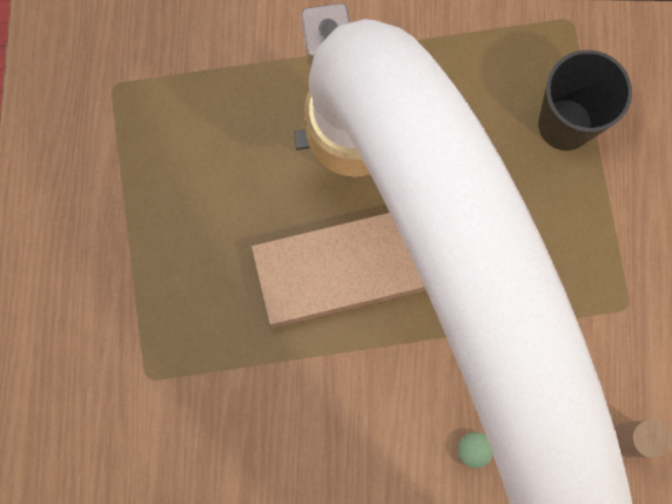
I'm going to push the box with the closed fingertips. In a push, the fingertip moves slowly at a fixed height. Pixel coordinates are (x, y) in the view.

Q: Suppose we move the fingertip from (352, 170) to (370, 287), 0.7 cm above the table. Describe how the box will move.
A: It slides, and turns clockwise by about 35° (seen from above).
